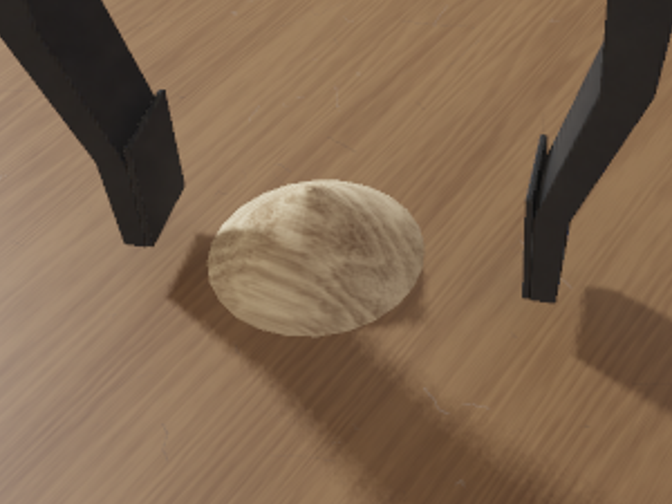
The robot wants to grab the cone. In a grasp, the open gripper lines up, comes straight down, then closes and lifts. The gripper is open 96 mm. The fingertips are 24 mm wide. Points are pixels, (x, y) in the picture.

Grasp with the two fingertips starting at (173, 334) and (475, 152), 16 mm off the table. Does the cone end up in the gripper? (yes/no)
no
